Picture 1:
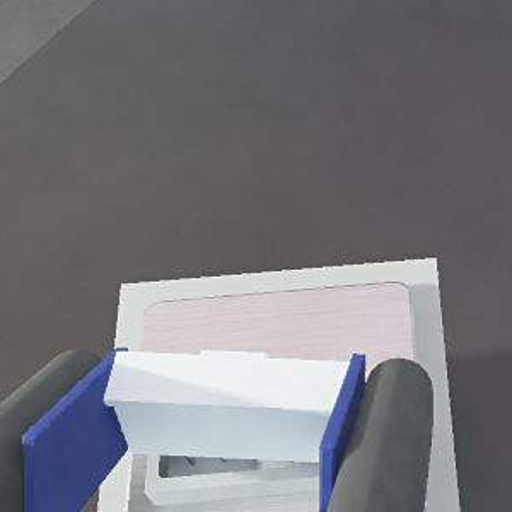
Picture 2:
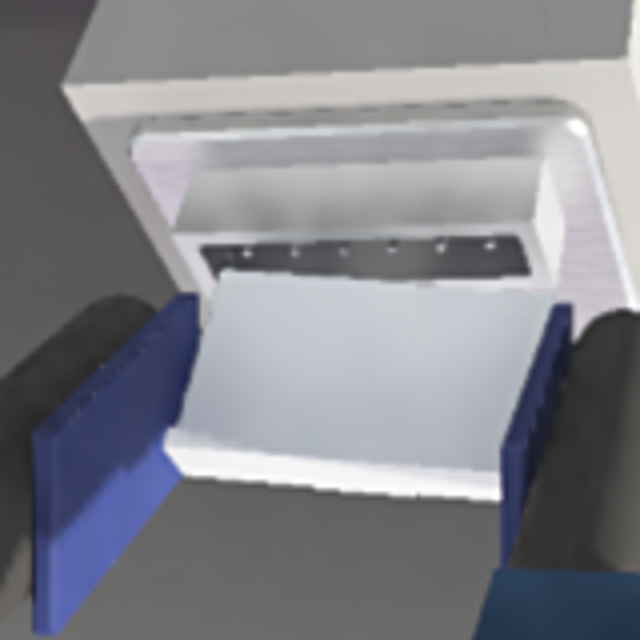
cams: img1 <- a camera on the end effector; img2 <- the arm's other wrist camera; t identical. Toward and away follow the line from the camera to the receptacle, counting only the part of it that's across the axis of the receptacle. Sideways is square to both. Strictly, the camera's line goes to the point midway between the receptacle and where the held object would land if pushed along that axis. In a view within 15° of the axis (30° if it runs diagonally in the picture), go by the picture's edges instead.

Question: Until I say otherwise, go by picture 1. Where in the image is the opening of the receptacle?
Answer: (265, 444)
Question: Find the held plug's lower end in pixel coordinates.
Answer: (240, 436)
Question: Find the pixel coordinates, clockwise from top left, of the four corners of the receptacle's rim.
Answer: (161, 429), (369, 410), (372, 459), (157, 478)
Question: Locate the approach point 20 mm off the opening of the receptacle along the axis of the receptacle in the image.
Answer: (249, 409)
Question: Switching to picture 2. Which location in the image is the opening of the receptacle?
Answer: (364, 261)
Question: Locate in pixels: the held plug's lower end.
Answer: (391, 295)
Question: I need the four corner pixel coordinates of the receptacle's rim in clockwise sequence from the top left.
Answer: (195, 245), (519, 234), (534, 277), (218, 287)
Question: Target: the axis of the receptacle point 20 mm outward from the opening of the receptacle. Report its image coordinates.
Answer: (327, 420)
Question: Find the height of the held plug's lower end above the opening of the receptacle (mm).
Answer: 4.4 mm
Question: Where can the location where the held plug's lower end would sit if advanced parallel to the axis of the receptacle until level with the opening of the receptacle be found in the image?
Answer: (398, 262)
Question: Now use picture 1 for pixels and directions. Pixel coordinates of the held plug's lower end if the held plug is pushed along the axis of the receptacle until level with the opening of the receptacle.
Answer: (244, 443)
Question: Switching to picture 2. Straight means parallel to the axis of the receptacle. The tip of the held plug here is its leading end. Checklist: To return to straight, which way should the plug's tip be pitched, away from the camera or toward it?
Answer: The tip should be pitched 9.7° away from the camera.
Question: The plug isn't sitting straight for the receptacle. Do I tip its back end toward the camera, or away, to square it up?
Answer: Toward
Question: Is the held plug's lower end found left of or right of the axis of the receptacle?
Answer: Right
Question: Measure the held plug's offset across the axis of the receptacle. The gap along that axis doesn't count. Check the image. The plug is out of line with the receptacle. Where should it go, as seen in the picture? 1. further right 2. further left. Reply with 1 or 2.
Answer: 2
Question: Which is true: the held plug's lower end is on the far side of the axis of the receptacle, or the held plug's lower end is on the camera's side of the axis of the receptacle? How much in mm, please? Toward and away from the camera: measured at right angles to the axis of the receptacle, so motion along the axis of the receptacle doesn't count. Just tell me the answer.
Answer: Camera's side, 1.1 mm
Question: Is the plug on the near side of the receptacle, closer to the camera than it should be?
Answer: Yes
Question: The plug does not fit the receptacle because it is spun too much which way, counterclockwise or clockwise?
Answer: clockwise
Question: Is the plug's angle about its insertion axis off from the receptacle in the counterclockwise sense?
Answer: No.
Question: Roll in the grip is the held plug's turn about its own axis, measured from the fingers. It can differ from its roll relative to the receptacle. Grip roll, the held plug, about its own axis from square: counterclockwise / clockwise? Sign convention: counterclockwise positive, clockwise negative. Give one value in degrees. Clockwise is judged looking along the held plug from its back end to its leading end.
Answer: 0.2
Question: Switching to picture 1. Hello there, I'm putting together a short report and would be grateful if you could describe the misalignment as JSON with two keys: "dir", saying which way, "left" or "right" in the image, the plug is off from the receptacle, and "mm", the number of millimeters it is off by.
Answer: {"dir": "left", "mm": 3.4}
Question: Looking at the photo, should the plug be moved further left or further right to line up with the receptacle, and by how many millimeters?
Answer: Further right, 3.4 mm
